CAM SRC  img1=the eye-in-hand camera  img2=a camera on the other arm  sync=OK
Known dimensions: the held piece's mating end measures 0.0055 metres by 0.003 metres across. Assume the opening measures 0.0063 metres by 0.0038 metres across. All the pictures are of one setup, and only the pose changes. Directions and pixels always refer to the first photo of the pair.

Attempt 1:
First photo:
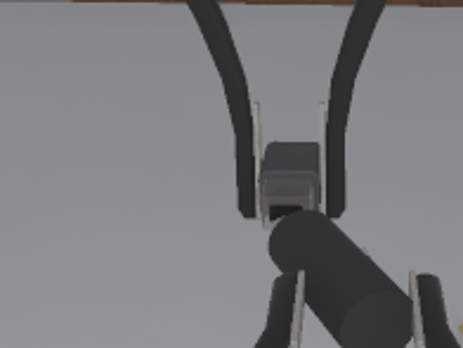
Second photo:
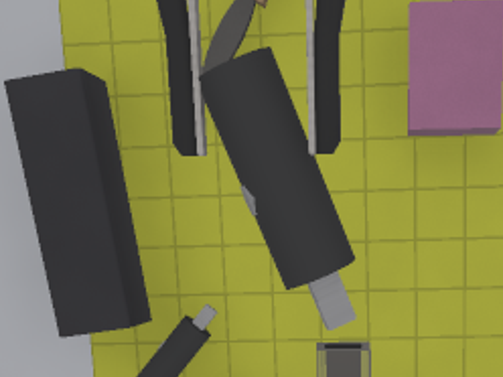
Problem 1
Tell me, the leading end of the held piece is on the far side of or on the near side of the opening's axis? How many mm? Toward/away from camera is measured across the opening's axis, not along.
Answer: 0 mm
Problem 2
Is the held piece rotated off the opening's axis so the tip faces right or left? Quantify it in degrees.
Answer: left, 21°
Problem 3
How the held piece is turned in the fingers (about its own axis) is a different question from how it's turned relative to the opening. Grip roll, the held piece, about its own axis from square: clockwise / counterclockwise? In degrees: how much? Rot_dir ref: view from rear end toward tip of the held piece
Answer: counterclockwise, 14°
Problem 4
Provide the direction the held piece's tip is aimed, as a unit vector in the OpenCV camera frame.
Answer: [-0.40, -0.41, 0.82]

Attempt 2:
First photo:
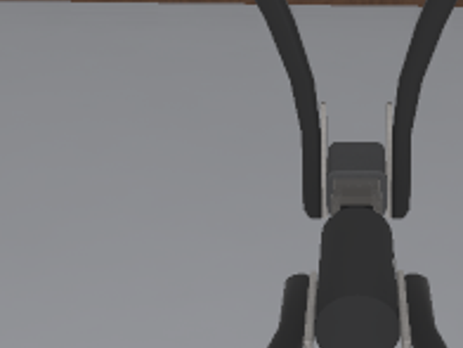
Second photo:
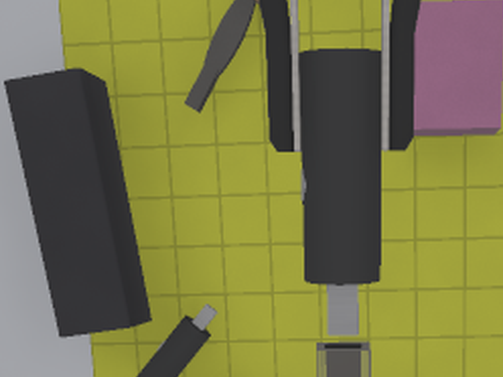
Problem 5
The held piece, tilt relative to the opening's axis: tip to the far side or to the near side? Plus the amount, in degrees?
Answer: 0°
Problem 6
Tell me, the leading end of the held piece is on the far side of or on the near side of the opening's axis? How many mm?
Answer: 0 mm
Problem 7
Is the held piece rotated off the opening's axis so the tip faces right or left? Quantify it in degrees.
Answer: 0°
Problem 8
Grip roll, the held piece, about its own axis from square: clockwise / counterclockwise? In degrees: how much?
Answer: 0°
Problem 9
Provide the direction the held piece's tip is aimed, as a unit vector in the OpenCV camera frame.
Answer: [-0.03, -0.45, 0.89]

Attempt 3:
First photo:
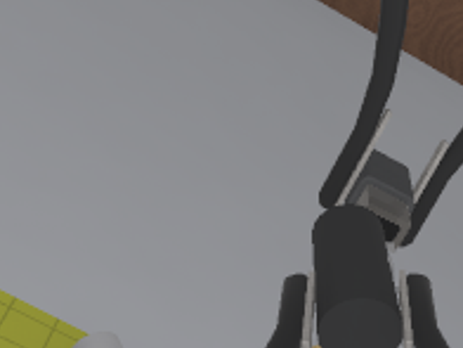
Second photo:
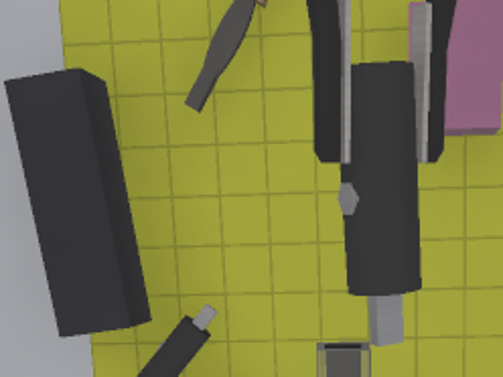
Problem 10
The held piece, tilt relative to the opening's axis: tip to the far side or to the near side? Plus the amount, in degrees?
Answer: near side, 2°
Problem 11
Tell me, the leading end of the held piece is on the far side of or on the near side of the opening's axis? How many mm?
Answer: near side, 4 mm
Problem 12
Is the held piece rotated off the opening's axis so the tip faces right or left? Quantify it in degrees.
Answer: left, 3°
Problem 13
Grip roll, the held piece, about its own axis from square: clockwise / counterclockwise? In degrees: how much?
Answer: 0°
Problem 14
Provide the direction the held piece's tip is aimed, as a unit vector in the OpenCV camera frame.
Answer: [-0.09, -0.48, 0.87]
